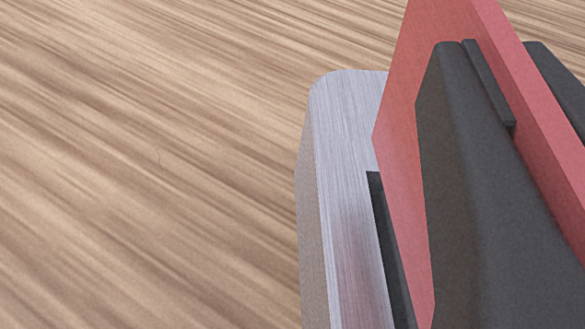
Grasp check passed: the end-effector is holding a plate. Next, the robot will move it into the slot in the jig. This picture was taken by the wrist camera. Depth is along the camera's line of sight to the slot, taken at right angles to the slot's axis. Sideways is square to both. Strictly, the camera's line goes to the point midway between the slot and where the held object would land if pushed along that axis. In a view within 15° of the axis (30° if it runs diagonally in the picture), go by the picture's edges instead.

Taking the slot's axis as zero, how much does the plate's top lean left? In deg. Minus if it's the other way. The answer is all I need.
0
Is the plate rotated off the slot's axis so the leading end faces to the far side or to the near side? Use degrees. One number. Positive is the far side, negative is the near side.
5
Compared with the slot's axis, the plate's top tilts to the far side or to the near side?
Near side
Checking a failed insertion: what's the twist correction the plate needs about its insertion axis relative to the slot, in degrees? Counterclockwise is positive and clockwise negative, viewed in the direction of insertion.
-3°
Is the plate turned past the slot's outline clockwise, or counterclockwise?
counterclockwise
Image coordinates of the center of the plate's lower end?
(411, 265)
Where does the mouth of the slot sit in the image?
(401, 294)
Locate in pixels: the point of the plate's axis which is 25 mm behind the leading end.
(450, 180)
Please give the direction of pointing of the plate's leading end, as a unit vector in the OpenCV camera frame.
[0.00, 0.74, 0.68]
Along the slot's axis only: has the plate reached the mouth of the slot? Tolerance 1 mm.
No
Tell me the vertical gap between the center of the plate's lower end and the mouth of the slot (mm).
9.3
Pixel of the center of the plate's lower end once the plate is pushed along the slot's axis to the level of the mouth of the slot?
(399, 293)
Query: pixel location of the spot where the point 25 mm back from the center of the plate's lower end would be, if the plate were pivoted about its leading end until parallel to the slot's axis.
(454, 170)
